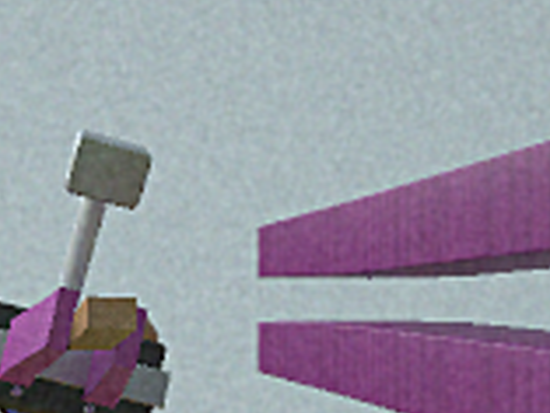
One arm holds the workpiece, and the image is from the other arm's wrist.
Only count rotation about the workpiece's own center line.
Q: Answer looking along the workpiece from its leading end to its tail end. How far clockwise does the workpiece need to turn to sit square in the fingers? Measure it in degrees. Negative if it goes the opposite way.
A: 13.4
